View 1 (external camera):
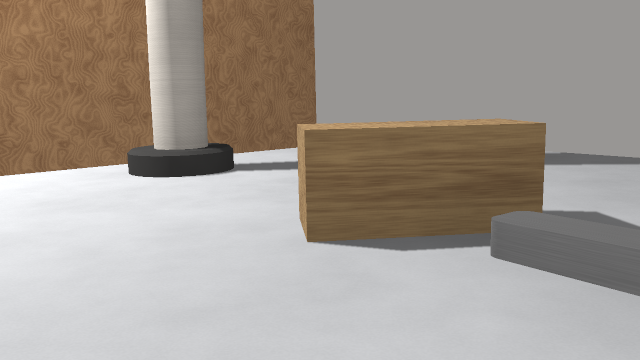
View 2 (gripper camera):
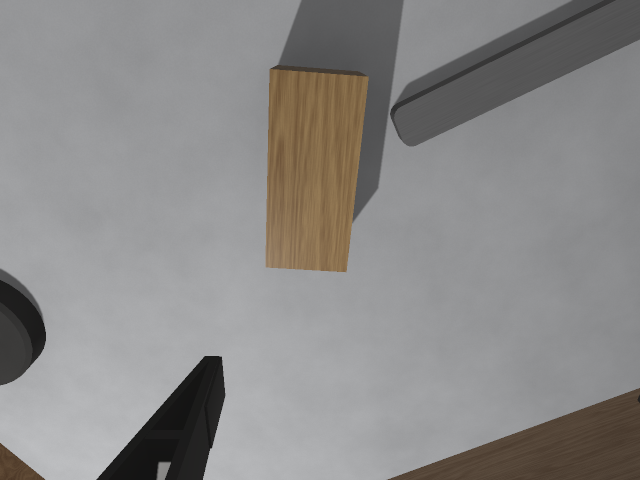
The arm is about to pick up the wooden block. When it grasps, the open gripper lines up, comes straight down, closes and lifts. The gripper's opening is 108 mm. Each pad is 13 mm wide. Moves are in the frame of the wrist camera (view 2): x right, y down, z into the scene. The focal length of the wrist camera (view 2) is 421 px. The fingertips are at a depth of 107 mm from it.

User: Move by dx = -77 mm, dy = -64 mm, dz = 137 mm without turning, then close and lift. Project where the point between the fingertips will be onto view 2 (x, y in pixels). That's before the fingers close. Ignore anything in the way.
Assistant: (237, 189)

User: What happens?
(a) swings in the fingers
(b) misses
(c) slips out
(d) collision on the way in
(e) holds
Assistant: d

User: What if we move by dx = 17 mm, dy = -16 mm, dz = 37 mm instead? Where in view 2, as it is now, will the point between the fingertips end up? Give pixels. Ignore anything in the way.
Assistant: (454, 296)

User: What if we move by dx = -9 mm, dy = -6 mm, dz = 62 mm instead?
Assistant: (372, 312)
